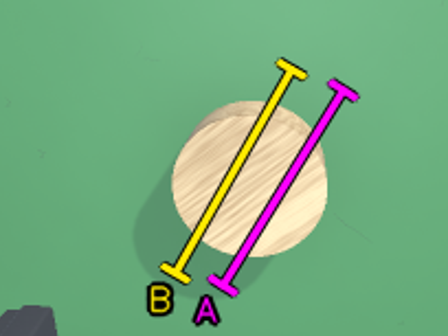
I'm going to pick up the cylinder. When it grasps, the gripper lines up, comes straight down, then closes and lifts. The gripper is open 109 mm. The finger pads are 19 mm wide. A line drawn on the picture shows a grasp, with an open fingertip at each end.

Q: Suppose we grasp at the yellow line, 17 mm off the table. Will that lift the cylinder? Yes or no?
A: Yes
